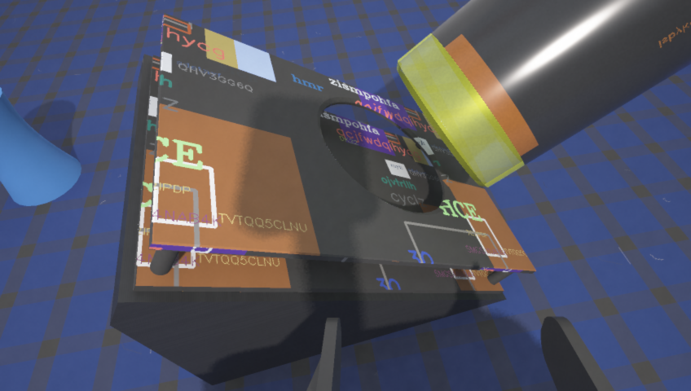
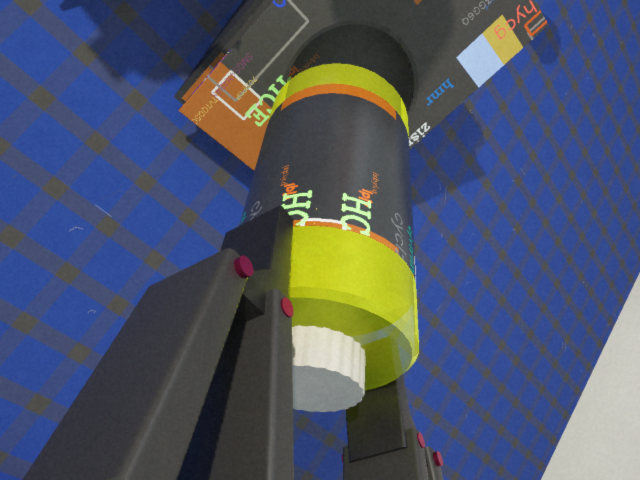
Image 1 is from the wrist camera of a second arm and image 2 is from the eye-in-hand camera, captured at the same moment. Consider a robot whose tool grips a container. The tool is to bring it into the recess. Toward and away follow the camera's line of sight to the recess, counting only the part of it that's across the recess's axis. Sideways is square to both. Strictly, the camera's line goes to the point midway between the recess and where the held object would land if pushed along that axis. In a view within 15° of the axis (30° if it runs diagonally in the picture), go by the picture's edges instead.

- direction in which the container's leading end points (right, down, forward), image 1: [-0.76, 0.54, 0.36]
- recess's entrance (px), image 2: [351, 95]
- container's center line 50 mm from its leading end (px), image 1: [555, 44]
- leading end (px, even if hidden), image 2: [338, 125]
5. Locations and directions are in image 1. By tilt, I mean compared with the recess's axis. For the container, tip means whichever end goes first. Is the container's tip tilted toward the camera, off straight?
Yes.
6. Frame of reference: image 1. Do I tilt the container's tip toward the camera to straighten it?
No.
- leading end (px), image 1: [439, 126]
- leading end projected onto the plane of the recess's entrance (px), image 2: [331, 109]
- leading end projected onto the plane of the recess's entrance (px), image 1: [409, 160]
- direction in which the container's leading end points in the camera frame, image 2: [0.09, -0.75, 0.65]
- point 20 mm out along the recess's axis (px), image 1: [416, 116]
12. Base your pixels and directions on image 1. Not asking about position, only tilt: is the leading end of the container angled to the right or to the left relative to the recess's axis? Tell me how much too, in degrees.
left, 13°
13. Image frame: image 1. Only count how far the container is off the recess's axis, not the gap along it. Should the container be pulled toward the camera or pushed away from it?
pulled
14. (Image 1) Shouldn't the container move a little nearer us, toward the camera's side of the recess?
Yes
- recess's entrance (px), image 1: [387, 150]
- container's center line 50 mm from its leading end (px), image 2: [330, 199]
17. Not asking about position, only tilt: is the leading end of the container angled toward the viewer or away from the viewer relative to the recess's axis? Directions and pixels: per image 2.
toward
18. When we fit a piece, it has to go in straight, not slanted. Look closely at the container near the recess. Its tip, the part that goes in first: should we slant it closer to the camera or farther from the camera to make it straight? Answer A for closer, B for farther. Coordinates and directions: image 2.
B
